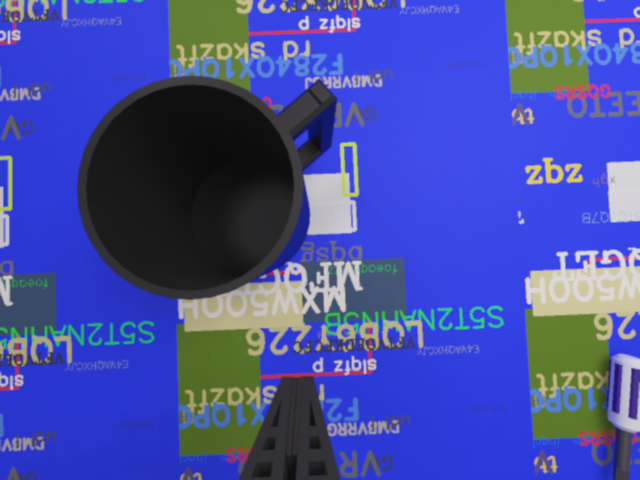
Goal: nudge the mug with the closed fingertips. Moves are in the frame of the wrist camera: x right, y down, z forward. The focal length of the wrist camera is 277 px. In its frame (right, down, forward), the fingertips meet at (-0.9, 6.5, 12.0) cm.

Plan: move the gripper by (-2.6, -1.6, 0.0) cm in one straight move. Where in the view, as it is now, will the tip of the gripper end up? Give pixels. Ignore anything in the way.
(237, 354)

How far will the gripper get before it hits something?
All the way

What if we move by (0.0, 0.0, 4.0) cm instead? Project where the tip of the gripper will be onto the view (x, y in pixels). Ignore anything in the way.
(303, 353)

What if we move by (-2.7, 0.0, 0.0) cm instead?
(235, 391)

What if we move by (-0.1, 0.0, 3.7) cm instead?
(301, 356)

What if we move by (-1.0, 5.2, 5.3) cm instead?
(289, 428)
